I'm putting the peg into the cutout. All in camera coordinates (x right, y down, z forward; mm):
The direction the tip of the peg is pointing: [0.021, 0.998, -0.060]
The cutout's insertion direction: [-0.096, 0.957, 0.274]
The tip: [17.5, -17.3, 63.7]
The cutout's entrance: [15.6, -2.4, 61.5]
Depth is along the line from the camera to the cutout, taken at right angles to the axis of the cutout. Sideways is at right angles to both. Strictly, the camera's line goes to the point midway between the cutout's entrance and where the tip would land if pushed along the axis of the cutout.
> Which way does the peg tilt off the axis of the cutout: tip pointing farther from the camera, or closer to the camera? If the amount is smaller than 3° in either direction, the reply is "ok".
Closer
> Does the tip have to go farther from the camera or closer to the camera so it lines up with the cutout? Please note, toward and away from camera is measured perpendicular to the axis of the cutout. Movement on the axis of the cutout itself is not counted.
Closer
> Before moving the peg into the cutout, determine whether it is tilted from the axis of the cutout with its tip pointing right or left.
Right
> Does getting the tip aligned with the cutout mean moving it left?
No
